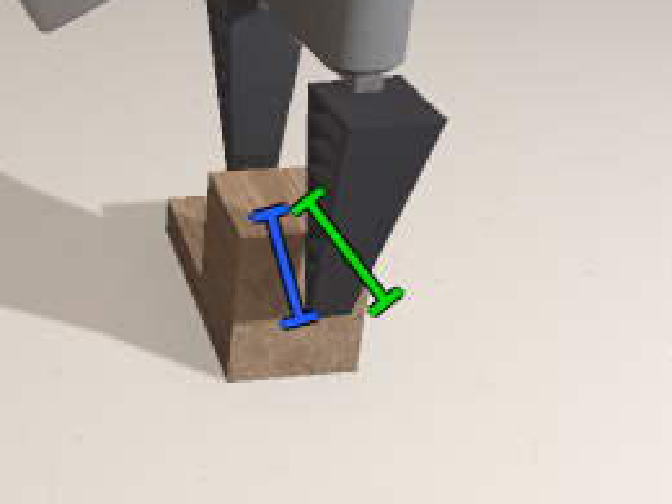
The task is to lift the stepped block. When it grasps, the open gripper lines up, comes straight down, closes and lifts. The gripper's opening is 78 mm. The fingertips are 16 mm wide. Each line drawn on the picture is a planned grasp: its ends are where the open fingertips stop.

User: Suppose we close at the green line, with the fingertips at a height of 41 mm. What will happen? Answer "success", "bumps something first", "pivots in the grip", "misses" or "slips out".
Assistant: success
